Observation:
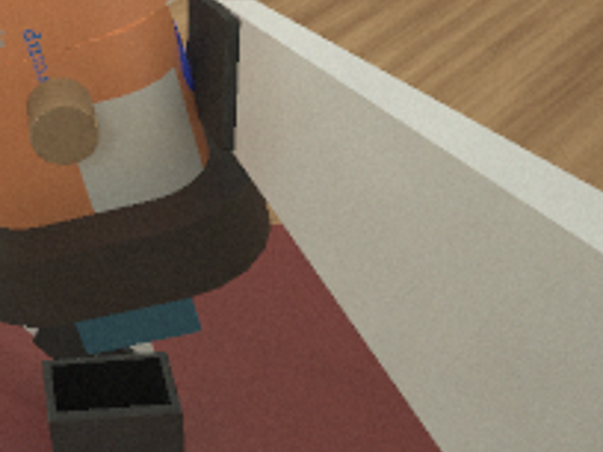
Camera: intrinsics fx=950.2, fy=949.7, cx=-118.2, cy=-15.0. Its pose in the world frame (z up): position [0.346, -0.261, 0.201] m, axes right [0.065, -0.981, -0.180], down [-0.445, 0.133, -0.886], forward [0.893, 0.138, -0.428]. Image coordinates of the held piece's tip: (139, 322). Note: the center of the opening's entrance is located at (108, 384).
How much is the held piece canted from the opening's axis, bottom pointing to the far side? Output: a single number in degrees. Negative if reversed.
-2
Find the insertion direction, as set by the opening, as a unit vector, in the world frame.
[0.00, 0.00, -1.00]
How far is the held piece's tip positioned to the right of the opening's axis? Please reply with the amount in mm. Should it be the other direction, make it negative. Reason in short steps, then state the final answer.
Bottom at (139, 322), opening at (108, 384)
Gap along the axis ≈ 12.1 mm
Pushed straight in, it lands at (144, 376)
Its miss has a component of 36.3 px right
Scale that way ≈ 6.22 px/mm
Offset = 36.3 / 6.22 = 5.8 mm
So: +5.8
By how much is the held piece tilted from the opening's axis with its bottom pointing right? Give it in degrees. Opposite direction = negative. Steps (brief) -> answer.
Bottom at (139, 322)
50 mm back along its center line: (51, 59)
If it were straight, that would be at (116, 55)
The difference has a component of 65.5 px left
At about 7.33 px/mm, that's 65.5 / 7.33 = 8.9 mm
Its top leans asin(8.9 / 50) = 10° that way, so its bottom points right
So: +10
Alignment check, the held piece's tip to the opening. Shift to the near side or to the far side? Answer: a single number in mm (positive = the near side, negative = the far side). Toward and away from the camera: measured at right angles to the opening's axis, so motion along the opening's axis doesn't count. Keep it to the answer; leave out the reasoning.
+1.5
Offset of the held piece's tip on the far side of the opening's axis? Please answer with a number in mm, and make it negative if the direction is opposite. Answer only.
+1.5
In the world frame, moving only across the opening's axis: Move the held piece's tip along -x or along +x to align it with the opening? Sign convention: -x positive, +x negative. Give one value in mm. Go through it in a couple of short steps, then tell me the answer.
Move right ≈ -5.8 mm, along [-0.08, -1.00, 0.00]
Move to the far side ≈ -1.5 mm, along [1.00, -0.08, 0.00]
x: -5.8 × -0.08 + -1.5 × 1.0 = -1.0 mm
So: +1.0
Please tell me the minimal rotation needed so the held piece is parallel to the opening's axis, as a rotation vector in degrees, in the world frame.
[10, -3, 0]
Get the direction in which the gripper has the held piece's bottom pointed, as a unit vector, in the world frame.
[-0.05, -0.18, -0.98]
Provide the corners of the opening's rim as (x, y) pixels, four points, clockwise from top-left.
(50, 365), (159, 356), (171, 404), (56, 412)
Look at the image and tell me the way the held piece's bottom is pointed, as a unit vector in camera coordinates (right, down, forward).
[0.35, 0.87, 0.35]
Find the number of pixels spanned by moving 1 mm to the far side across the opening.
5.0
